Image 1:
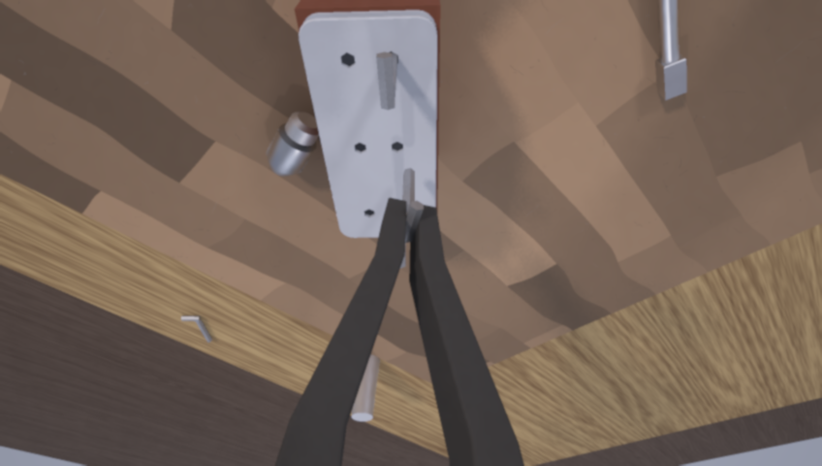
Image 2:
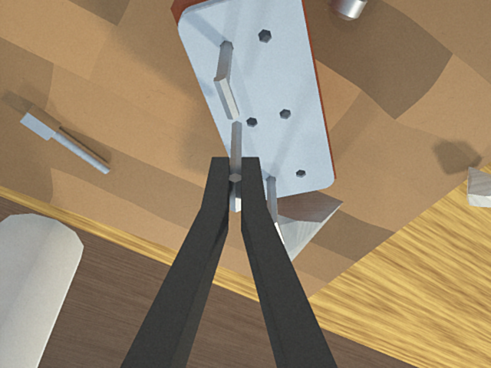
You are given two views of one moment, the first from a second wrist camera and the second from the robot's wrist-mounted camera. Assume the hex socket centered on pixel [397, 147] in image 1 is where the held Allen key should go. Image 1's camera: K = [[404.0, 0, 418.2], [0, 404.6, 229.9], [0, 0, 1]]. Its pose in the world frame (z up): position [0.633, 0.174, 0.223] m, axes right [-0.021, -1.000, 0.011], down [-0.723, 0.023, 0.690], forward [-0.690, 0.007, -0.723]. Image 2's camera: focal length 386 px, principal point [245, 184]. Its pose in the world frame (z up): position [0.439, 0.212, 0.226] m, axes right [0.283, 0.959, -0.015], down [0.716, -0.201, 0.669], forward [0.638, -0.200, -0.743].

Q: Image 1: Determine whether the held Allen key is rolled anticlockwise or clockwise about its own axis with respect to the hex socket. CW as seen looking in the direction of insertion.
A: clockwise
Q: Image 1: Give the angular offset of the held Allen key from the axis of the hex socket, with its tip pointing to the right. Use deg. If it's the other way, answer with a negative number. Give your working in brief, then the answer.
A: Tip at [409, 172]
30 mm back along its center line: [407, 217]
If it were straight, that would be at [408, 218]
The difference has a component of 0.9 px to the left
At about 2.64 px/mm, that's 0.9 / 2.64 = 0.3 mm
Its back end leans asin(0.3 / 30) = 1° that way, so its tip points to the right
So: 1
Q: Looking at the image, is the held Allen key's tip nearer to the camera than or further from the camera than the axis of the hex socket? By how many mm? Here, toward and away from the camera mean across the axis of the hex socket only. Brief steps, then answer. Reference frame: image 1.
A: Image 1: tip at [409, 172], hex socket at [397, 147]
Image 2: tip at [236, 125], hex socket at [251, 122]
Let g be the gap along the axis, d the offset away from image 1's camera, and s the offset to the right in image 1
s ≈ 5.5 mm
In image 1 it looks 10.3 mm out along the axis: 0.53 g + 0.85 d - 0.02 s = 10.3
In image 2 it looks 1.3 mm out along the axis: 0.54 g - 0.82 d + 0.17 s = 1.3
Solving: g = 9.9 mm, d = 6.1 mm
So: further, 6.1 mm
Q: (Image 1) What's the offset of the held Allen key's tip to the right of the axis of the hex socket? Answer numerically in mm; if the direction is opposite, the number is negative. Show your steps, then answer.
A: Tip at [409, 172], hex socket at [397, 147]
Gap along the axis ≈ 9.8 mm
Pushed straight in, it lands at [409, 159]
Its miss has a component of 12.4 px to the right
Scale that way ≈ 2.25 px/mm
Offset = 12.4 / 2.25 = 5.5 mm
So: 5.5
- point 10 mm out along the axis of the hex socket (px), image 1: [396, 160]
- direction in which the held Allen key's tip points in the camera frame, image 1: [0.00, -0.68, 0.73]
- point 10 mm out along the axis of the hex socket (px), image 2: [251, 134]
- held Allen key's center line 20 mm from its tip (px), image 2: [236, 152]
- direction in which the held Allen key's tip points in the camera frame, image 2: [0.00, -0.68, 0.73]
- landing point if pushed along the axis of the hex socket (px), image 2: [237, 113]
